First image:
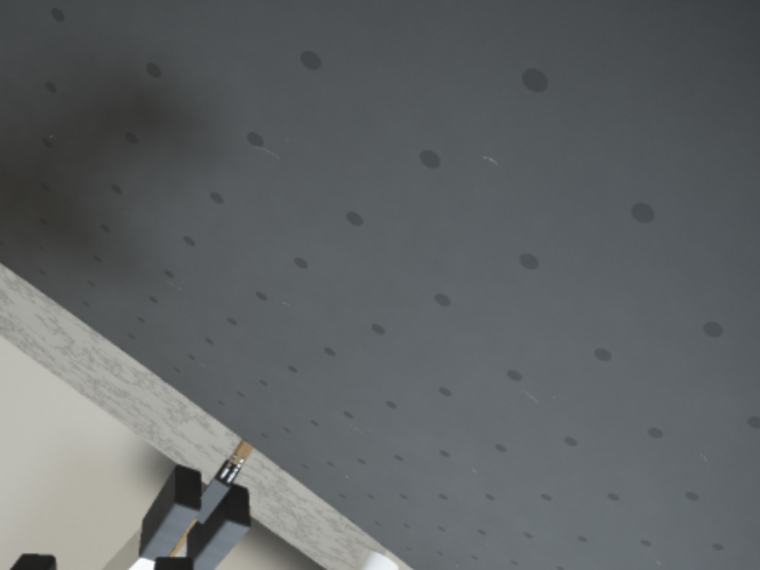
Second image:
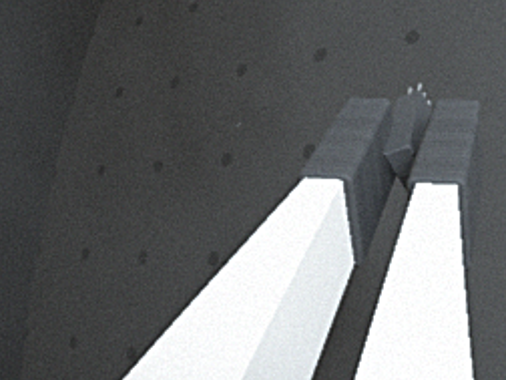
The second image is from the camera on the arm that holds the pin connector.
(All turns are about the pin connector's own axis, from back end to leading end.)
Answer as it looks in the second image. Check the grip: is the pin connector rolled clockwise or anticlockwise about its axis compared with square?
anticlockwise
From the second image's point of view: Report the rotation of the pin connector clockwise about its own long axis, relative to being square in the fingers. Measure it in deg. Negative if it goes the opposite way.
-22
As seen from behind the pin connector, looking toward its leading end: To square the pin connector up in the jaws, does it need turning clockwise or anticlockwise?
clockwise
